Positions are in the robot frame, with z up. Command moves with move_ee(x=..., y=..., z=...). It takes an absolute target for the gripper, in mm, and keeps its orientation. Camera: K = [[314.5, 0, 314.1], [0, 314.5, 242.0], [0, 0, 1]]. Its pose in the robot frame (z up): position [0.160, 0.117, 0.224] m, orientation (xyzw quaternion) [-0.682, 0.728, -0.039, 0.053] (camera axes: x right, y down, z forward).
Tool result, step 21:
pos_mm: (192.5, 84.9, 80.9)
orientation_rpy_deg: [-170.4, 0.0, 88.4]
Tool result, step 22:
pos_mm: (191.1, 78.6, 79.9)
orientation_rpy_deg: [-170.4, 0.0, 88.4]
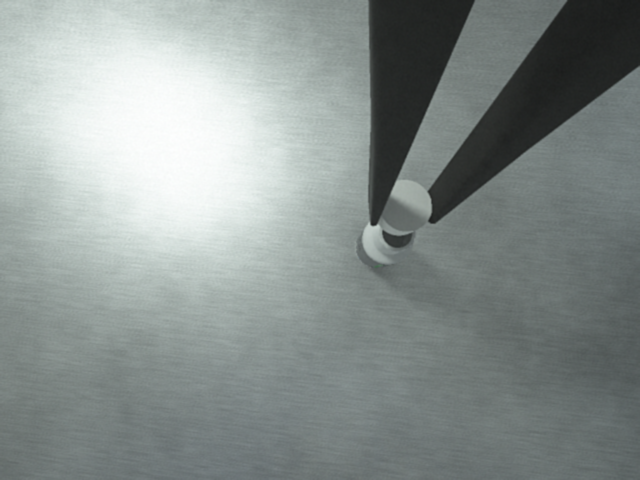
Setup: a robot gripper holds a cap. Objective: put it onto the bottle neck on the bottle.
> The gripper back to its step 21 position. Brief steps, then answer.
Now at (191.1, 78.6, 79.9)
Move by (1.4, 6.3, 1.0)
x: 191.1 + 1.4 = 192.5
y: 78.6 + 6.3 = 84.9
z: 79.9 + 1.0 = 80.9
=> move_ee(x=192.5, y=84.9, z=80.9)
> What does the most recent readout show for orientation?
[-170.4, 0.0, 88.4]
